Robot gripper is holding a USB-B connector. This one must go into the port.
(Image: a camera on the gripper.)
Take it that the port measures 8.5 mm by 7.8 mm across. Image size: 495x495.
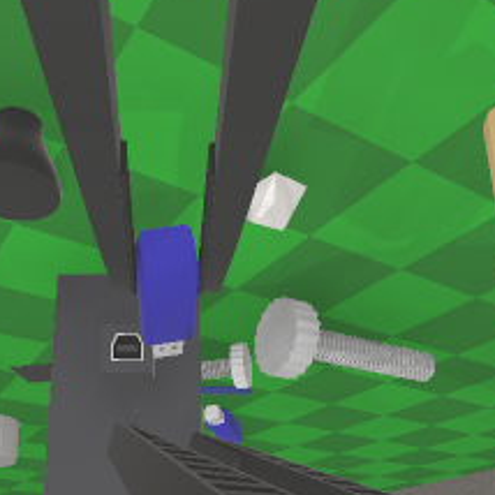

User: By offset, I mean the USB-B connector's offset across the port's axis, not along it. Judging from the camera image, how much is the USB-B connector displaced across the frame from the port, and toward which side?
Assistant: 11.3 mm toward the right
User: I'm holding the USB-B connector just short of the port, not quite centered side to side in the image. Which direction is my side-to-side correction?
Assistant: Leftward.
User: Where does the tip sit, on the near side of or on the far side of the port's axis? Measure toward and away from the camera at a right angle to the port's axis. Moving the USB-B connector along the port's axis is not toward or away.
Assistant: Near side
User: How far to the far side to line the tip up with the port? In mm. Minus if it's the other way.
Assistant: 6.9
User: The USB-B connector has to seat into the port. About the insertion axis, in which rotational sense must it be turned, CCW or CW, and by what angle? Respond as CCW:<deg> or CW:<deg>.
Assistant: CW:10
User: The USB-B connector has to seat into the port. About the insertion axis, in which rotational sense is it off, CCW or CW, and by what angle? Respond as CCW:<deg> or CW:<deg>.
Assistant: CCW:10
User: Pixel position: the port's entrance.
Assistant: (127, 347)
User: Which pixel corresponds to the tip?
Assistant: (166, 344)
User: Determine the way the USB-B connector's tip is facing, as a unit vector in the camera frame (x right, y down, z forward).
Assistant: [-0.04, 0.31, 0.95]
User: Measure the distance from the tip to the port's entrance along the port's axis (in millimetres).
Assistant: 16.2 mm
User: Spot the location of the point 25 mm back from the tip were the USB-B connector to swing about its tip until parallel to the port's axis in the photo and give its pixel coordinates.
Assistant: (166, 303)
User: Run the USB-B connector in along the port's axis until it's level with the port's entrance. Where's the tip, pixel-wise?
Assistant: (166, 366)
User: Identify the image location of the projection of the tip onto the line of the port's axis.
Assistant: (124, 324)
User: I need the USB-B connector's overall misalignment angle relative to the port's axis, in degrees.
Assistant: 0°
